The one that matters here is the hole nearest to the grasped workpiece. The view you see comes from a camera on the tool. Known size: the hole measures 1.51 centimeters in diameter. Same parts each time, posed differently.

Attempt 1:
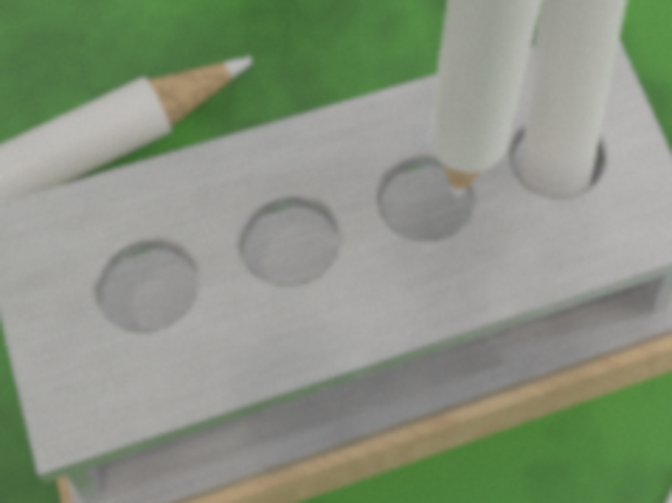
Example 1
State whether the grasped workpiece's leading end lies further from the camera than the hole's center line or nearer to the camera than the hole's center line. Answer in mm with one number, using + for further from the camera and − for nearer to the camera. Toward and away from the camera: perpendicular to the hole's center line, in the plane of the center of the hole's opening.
-0.6
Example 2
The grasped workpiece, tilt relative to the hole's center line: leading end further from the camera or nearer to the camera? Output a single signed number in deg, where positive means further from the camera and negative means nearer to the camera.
0
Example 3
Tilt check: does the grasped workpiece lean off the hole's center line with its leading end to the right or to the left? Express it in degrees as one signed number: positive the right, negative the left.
-4
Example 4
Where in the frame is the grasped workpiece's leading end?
(457, 193)

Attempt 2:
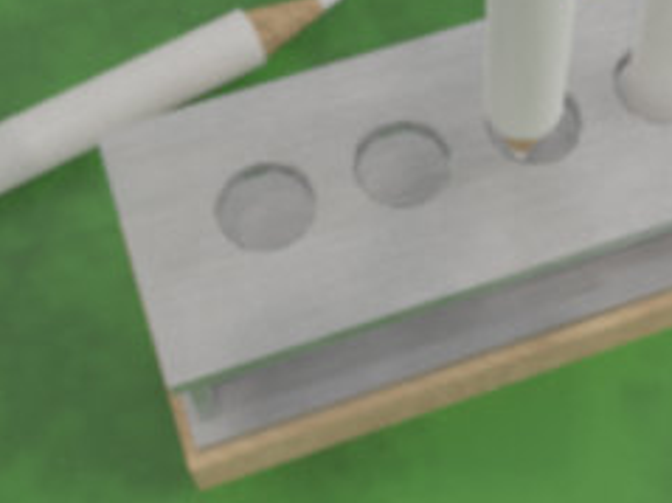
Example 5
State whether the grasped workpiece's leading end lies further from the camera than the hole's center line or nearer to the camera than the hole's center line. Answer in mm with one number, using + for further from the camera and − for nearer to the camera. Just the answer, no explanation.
-6.8
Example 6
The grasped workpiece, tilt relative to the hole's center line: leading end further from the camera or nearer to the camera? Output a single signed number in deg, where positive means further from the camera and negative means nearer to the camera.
2
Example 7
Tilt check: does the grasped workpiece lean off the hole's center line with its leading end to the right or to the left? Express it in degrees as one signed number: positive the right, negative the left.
1
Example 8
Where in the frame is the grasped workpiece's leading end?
(519, 155)
